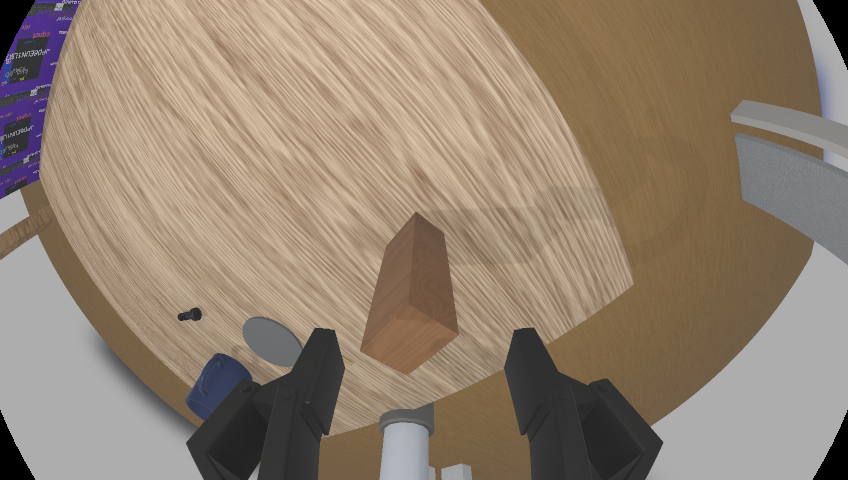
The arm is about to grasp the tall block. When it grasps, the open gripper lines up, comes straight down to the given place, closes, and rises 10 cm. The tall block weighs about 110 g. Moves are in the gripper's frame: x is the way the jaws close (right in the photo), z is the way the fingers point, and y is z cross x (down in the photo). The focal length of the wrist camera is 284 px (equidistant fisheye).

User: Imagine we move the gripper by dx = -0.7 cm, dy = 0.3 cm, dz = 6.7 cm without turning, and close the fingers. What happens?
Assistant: It slips out as the fingers close.

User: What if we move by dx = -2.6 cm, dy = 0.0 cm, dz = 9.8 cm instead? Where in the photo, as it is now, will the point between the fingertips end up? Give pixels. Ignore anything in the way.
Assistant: (386, 242)

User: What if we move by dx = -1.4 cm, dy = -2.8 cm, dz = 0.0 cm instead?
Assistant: (381, 295)

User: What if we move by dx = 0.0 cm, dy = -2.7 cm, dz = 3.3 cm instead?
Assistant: (424, 250)

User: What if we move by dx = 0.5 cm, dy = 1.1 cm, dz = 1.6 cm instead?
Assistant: (434, 342)

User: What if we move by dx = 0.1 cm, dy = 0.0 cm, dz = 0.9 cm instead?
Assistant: (425, 337)

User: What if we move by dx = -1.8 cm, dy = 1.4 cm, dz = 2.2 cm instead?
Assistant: (387, 337)

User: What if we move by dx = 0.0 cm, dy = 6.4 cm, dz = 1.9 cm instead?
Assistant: (424, 399)

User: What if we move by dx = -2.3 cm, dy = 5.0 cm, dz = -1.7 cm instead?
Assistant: (375, 443)
